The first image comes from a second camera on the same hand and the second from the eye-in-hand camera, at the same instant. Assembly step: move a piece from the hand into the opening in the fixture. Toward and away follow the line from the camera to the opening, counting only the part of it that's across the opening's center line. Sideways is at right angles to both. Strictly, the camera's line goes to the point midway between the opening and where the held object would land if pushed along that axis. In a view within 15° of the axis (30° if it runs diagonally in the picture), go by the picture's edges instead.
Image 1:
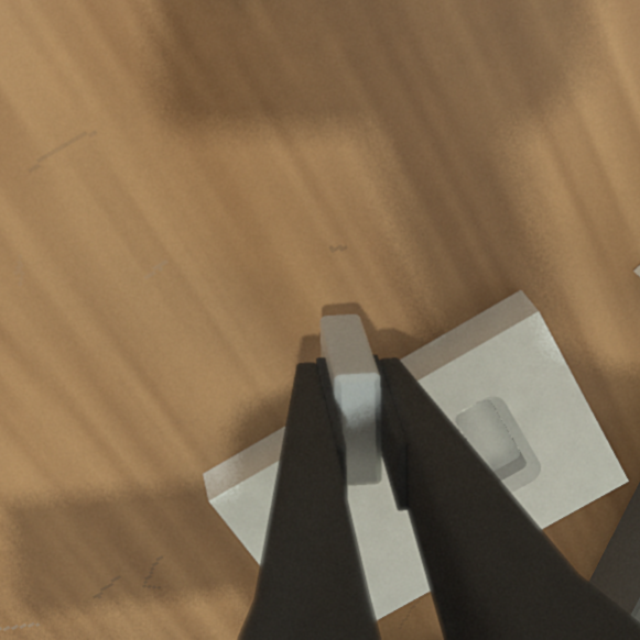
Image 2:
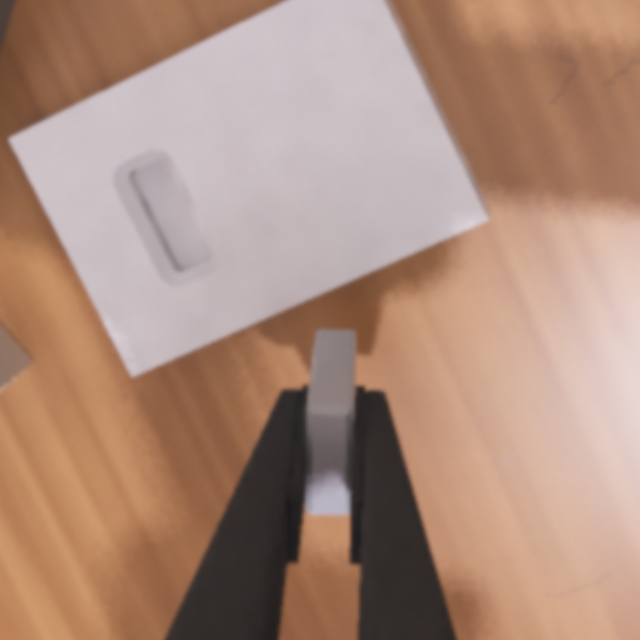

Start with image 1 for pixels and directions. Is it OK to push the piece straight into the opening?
No. Tilt the piece's rear end 3.4 deg to the right and 11.1 deg further from the camera, pivoting on its leading end. Twist it 27.9 deg anticlockwise, as seen from its rear end. Move the piece 15 mm to the right and 32 mm further from the camera. Then push it straight in.
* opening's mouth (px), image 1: (495, 448)
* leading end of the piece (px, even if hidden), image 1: (340, 363)
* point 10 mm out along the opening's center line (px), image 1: (517, 484)
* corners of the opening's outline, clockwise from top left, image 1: (456, 423), (492, 403), (532, 472), (498, 491)
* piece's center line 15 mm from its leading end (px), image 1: (352, 405)
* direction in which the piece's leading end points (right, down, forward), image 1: [-0.01, -0.30, 0.95]
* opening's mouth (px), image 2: (166, 218)
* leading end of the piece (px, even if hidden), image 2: (335, 377)
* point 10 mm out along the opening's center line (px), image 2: (144, 233)
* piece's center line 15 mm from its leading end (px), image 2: (331, 430)
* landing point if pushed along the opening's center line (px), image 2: (338, 371)
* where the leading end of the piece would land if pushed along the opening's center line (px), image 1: (337, 355)

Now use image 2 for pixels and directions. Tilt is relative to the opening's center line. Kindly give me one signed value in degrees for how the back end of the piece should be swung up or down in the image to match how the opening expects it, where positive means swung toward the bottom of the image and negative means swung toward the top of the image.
-8.9°

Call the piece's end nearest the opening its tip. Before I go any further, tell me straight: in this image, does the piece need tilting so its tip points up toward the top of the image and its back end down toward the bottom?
No
